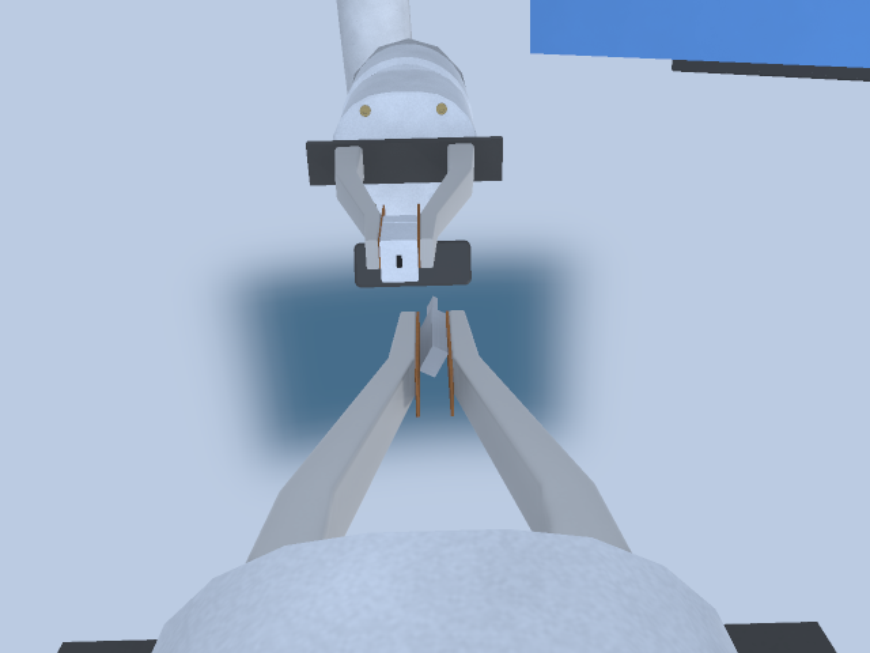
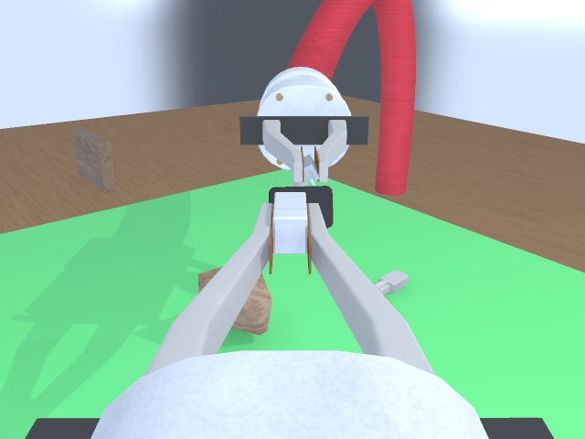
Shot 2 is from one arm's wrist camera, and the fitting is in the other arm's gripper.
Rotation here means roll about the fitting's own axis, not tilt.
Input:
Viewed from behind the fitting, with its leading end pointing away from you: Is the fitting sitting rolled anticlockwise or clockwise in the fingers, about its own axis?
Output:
clockwise
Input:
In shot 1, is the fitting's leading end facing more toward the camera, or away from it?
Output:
away
